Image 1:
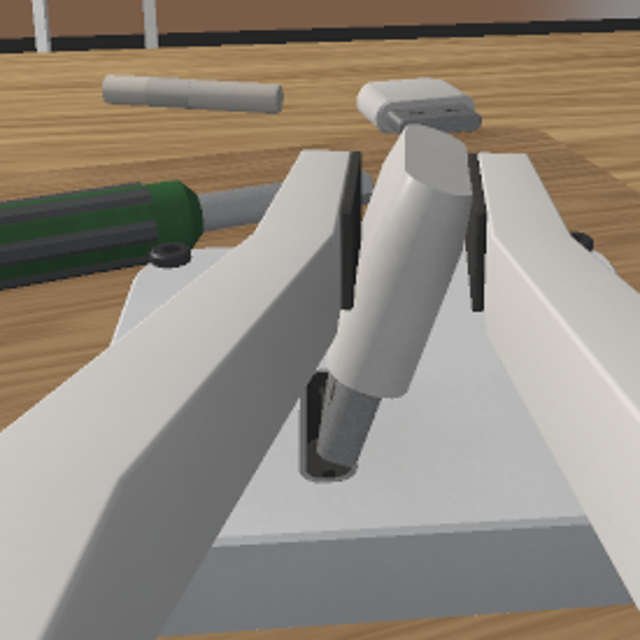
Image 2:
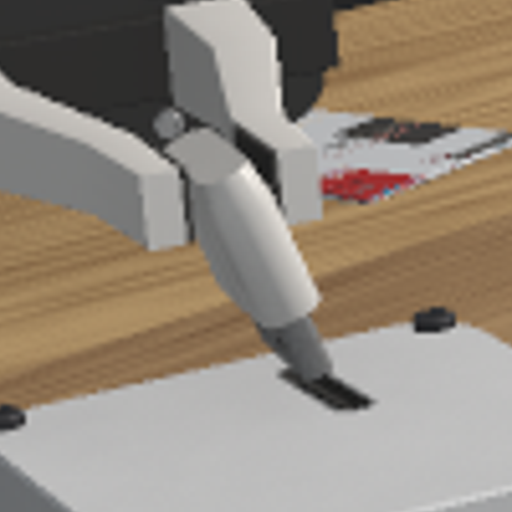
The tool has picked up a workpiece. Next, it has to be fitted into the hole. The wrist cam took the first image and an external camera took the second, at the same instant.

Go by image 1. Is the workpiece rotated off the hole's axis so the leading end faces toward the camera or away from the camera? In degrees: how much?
0°
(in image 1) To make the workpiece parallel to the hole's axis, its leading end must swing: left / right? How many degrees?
Right, 19°
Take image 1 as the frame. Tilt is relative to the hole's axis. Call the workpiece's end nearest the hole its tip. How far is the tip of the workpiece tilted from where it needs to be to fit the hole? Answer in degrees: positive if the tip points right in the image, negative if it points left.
-19°
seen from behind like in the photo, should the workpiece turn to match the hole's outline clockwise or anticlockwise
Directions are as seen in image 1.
anticlockwise
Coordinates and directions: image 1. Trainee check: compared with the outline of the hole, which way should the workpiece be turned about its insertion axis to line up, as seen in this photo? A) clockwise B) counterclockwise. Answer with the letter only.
B
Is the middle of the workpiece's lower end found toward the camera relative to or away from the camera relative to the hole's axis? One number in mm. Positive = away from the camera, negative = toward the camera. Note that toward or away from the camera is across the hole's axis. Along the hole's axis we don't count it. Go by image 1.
-5
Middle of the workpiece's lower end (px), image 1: [342, 410]
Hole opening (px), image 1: [327, 420]
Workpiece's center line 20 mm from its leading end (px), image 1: [395, 269]
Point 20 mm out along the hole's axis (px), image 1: [325, 281]
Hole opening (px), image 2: [325, 388]
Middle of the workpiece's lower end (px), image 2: [297, 353]
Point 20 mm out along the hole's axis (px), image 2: [311, 260]
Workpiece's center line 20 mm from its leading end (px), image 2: [245, 242]
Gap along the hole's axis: 5 mm
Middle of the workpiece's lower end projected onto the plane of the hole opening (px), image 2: [300, 382]
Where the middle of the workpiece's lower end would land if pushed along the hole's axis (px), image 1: [342, 442]
